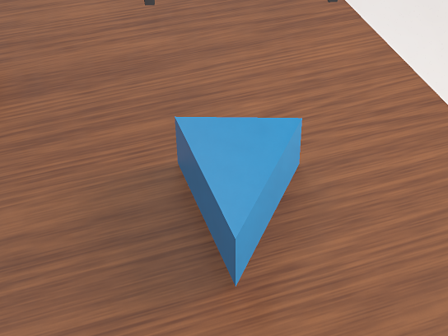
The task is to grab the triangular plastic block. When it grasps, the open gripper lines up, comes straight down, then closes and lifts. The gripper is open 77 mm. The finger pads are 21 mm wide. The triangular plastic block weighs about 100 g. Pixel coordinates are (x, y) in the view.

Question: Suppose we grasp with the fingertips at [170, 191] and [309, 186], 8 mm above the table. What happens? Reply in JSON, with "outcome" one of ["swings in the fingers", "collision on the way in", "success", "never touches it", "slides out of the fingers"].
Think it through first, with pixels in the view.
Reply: Way in: clear.
The fingers overlap it by 26 mm from their tips.
Width at the pads: 55 mm
Once gripped, the pads press on it about 20° from head-on.
Weight: about 100 g
Center of mass: [237, 177], 1 mm horizontally from the middle of where it's gripped
The pads can hold that.
Answer: {"outcome": "success"}
